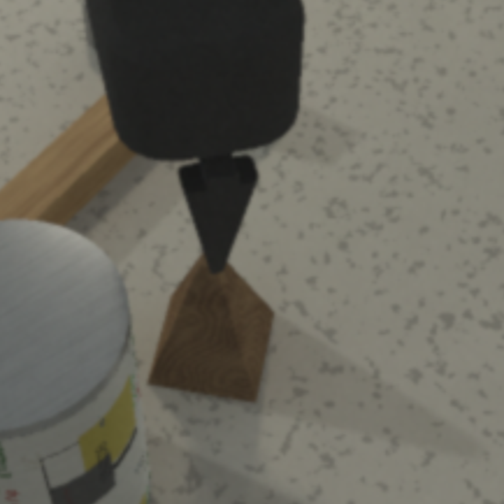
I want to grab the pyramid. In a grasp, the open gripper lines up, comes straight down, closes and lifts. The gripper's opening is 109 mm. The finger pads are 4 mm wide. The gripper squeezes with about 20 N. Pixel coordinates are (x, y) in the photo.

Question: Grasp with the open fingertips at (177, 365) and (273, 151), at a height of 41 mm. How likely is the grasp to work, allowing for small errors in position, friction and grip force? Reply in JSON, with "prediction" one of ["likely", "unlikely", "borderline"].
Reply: {"prediction": "likely"}
